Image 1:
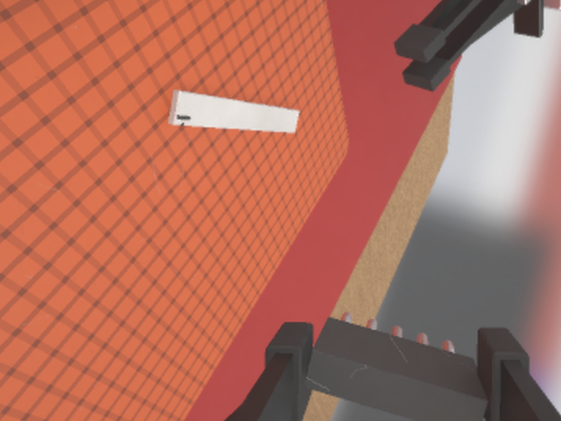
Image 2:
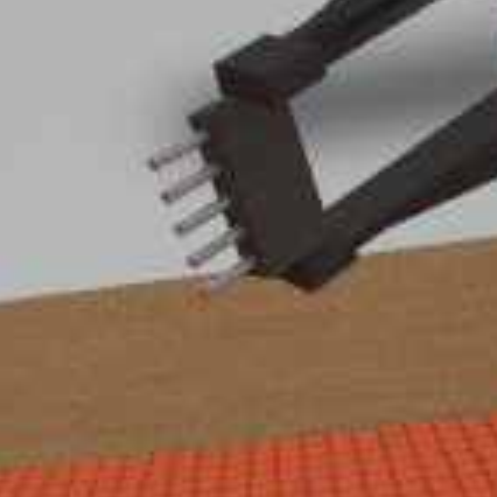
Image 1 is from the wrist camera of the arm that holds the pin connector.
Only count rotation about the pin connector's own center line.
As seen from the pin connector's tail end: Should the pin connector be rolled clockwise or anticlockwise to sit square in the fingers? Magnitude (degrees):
14° anticlockwise
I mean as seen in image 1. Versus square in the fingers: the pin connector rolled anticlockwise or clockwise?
Clockwise
